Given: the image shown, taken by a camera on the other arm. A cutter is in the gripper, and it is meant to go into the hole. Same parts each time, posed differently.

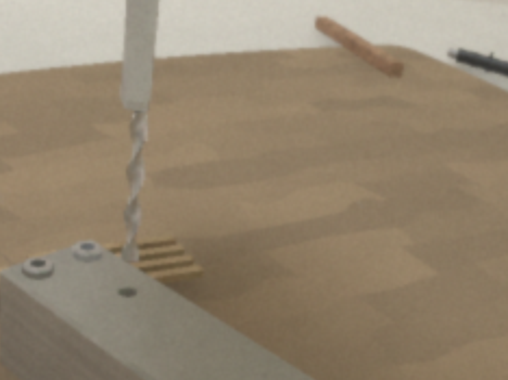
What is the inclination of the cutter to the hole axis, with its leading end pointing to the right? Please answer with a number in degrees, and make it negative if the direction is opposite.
0.0
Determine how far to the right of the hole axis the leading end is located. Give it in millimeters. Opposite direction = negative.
0.0
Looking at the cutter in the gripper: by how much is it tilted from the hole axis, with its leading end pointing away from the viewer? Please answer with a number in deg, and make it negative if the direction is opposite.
0.0
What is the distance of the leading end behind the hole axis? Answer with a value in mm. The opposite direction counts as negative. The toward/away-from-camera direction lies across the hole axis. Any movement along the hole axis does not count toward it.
0.0
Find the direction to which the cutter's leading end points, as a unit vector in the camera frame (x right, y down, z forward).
[-0.07, 0.84, 0.53]

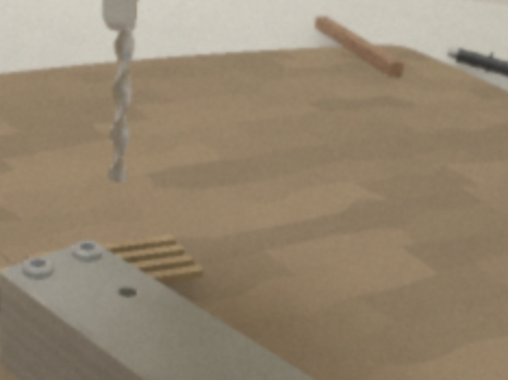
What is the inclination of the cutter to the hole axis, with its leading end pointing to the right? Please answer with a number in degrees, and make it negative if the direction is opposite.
0.4
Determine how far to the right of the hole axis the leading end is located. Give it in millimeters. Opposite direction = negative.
-3.1
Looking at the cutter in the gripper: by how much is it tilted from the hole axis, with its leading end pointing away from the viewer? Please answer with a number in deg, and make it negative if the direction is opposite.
10.2
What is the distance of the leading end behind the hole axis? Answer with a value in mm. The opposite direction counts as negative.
-0.9
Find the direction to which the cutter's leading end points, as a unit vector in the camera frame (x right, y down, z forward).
[-0.06, 0.74, 0.67]

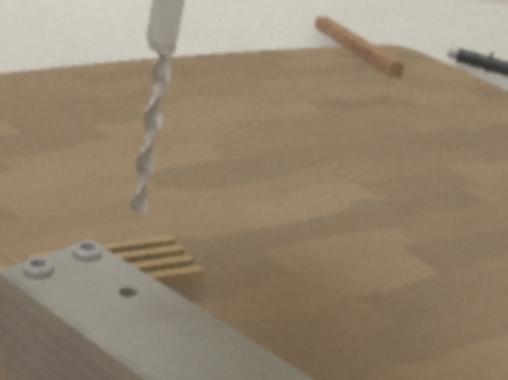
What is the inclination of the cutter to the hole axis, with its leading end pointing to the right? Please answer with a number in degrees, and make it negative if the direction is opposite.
-4.7
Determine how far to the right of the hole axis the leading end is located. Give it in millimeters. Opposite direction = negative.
0.8
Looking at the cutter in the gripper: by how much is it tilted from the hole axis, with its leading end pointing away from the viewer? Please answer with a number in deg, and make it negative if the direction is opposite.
2.9
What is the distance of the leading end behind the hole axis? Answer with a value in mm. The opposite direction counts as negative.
-3.4
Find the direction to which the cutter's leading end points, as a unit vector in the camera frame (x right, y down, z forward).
[-0.15, 0.81, 0.57]

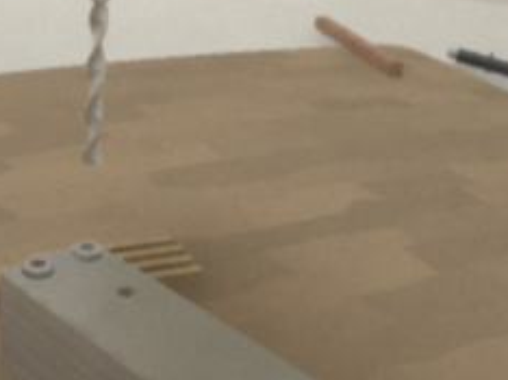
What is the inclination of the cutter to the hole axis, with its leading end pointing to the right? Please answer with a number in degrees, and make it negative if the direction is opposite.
-0.1
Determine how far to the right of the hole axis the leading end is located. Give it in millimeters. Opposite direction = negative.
-7.8
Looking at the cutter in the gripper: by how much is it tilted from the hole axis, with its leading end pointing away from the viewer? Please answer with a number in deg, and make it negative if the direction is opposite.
0.1
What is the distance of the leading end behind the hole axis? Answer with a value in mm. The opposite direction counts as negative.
0.4
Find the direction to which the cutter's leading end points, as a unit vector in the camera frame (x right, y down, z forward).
[-0.07, 0.84, 0.53]

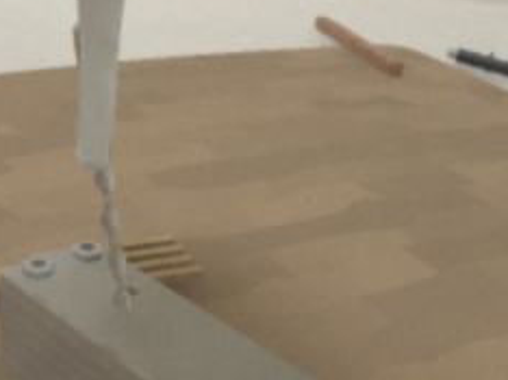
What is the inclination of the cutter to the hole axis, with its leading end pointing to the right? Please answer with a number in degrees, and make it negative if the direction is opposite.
9.5
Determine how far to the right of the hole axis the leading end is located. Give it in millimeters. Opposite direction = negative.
-0.8
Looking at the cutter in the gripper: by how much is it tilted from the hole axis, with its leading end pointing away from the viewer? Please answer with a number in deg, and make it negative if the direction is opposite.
6.2
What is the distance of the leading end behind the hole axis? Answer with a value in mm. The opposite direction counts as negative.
-8.2
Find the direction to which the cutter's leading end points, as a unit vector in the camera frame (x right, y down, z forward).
[0.10, 0.78, 0.62]

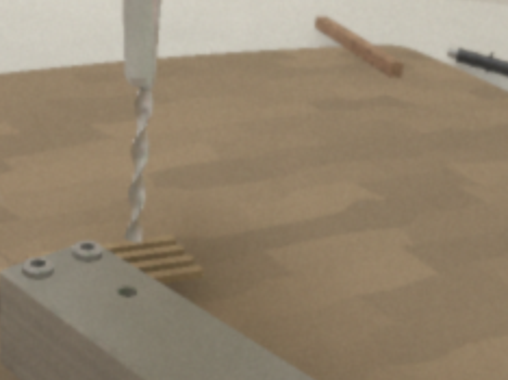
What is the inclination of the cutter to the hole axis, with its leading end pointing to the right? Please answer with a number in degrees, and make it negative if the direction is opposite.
-0.2
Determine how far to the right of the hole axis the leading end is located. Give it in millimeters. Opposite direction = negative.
0.5
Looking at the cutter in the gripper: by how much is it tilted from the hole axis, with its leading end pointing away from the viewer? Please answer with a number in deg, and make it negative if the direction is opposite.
-3.6
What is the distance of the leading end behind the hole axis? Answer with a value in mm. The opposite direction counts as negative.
2.8
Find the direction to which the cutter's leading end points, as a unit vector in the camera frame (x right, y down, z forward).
[-0.07, 0.88, 0.48]

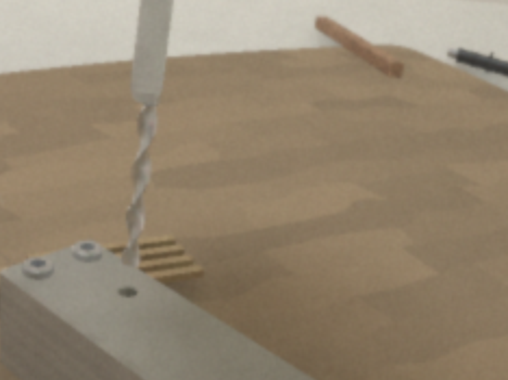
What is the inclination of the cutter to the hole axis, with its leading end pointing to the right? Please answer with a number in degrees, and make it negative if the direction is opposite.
-2.6
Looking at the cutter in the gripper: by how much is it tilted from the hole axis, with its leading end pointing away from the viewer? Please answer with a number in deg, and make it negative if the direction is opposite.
-1.3
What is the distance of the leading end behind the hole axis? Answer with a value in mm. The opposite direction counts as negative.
-9.2
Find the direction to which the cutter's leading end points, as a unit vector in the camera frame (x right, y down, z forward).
[-0.12, 0.85, 0.51]
